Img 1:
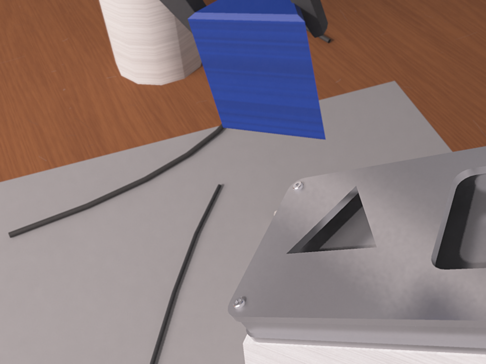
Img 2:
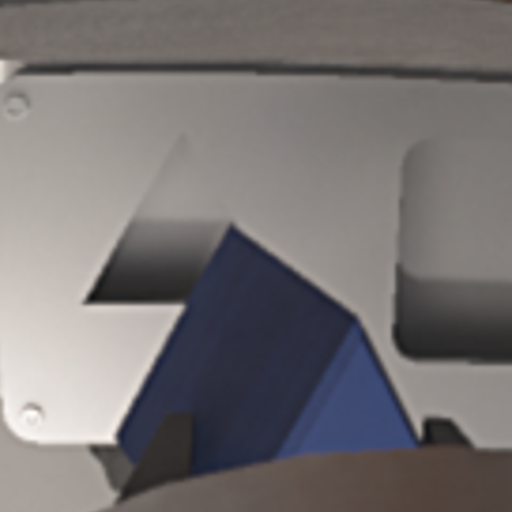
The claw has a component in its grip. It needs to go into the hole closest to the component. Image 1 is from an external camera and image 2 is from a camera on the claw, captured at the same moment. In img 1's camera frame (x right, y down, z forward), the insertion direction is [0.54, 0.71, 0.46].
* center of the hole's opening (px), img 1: (338, 227)
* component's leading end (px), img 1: (285, 115)
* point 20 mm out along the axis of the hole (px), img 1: (311, 187)
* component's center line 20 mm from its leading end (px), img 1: (272, 61)
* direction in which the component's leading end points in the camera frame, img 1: [0.23, 0.70, 0.67]
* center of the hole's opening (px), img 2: (182, 248)
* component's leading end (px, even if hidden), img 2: (224, 353)
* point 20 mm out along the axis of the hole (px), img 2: (176, 283)
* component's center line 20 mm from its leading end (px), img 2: (281, 410)
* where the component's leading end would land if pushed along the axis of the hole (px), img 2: (228, 250)
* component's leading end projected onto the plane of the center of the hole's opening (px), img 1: (358, 226)
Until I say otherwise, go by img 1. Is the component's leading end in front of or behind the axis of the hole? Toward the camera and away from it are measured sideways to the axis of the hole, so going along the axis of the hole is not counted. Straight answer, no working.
in front
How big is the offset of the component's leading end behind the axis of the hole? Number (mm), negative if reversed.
-5.6
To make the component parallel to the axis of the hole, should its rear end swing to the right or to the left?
left
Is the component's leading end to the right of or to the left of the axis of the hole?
right
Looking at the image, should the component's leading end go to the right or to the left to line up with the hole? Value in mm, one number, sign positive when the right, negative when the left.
-6.0
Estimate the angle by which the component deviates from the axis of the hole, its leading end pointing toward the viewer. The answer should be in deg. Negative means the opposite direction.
-15
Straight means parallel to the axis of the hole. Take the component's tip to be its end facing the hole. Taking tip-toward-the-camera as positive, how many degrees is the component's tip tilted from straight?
-15 degrees
